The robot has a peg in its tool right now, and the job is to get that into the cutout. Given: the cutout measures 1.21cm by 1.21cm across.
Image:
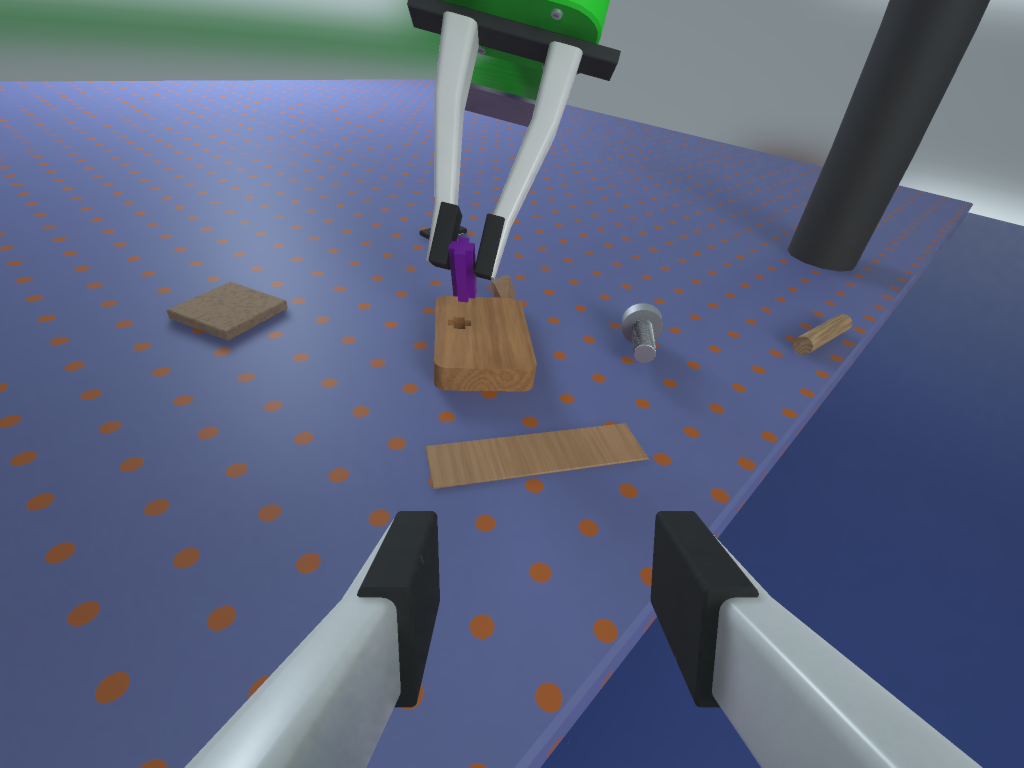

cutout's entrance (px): [459, 322]
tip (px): [465, 293]
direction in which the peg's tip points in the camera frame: [-0.03, 0.54, 0.84]
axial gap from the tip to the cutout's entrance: 1.62 cm
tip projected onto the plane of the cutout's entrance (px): [463, 321]
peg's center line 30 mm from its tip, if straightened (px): [467, 237]
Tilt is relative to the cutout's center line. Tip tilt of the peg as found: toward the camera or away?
As found, the tip is tilted 20° away from the camera.
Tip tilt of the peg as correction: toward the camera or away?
As correction, the tip should be tilted 20° toward the camera.
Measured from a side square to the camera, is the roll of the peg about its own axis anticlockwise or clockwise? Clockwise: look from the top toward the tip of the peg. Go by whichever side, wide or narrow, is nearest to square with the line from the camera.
clockwise
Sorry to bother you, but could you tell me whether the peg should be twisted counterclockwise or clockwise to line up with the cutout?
Counterclockwise
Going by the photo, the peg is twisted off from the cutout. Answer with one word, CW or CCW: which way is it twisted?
CW
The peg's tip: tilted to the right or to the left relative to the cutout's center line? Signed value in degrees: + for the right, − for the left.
5
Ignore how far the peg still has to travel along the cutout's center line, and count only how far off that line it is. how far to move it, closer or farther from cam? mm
closer, 1.7 mm
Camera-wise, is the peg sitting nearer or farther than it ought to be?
farther
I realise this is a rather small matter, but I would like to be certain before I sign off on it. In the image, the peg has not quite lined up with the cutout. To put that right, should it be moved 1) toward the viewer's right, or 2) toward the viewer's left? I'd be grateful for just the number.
2
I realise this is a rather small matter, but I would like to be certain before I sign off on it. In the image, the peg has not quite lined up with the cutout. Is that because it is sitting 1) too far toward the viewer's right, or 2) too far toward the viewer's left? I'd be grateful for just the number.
1
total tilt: 21 degrees
